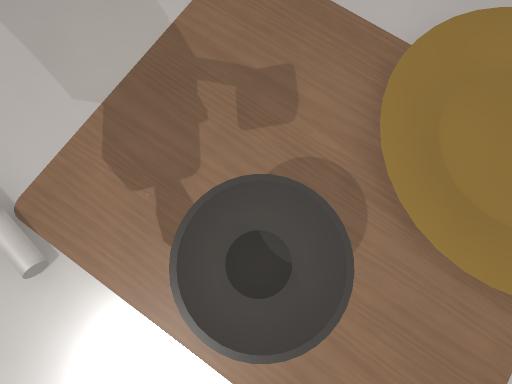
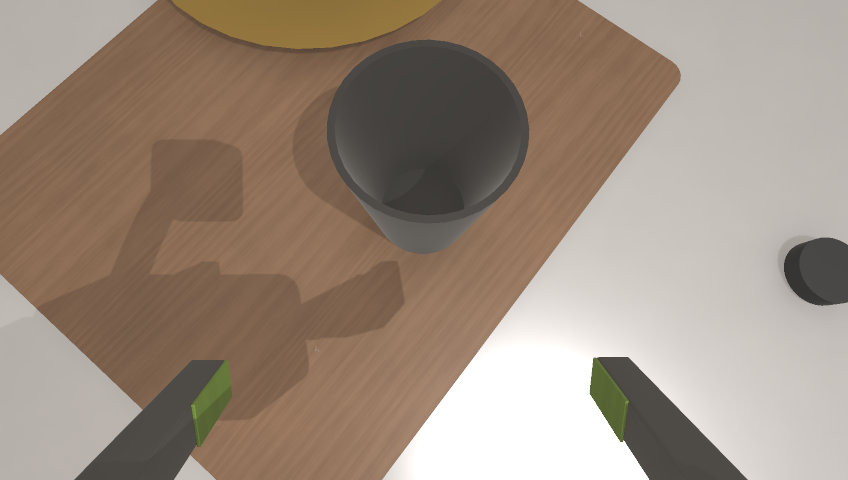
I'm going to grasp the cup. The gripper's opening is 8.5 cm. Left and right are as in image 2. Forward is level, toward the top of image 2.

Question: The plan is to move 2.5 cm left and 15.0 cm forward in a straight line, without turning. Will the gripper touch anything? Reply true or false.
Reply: false
